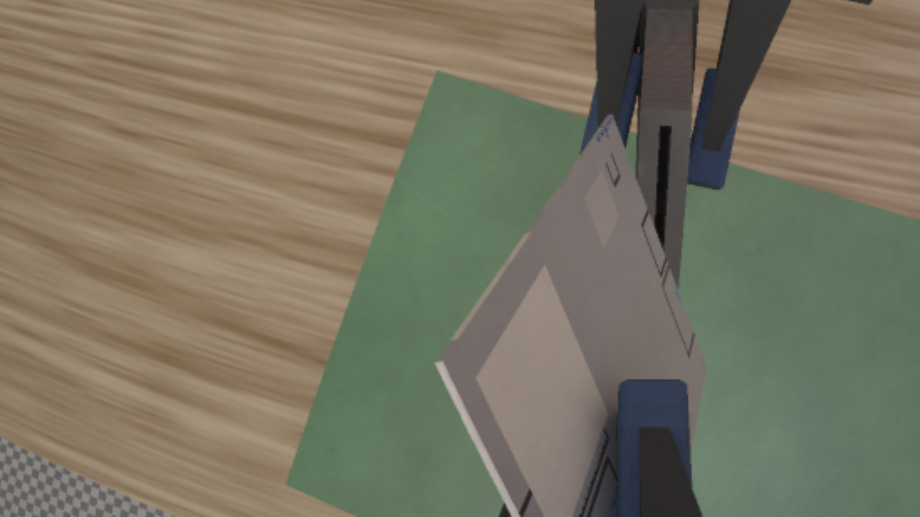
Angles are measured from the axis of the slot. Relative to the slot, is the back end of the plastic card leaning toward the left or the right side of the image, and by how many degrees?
Toward the left side, 7 degrees

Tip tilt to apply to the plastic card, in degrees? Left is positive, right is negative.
+7°

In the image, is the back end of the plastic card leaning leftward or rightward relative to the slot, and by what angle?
Leftward, 7°

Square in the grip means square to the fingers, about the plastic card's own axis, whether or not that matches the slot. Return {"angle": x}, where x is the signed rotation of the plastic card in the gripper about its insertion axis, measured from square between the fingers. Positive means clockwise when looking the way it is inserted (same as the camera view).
{"angle": -21}

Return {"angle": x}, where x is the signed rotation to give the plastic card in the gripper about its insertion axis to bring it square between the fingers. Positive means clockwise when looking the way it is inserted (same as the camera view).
{"angle": 21}

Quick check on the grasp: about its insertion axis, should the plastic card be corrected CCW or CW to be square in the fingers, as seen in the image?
CW

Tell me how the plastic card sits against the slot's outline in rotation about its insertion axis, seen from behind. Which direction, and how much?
Counterclockwise, 24 degrees

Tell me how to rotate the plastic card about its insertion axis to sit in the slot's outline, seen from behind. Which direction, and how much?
Clockwise, 24 degrees

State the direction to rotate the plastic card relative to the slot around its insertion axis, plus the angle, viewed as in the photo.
clockwise, 24°

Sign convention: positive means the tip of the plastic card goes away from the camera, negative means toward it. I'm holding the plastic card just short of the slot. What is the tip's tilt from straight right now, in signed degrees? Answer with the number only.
21

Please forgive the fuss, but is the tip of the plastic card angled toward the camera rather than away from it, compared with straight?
No

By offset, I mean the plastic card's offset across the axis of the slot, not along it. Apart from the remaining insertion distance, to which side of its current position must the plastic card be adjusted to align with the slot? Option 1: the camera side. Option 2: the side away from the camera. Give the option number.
2
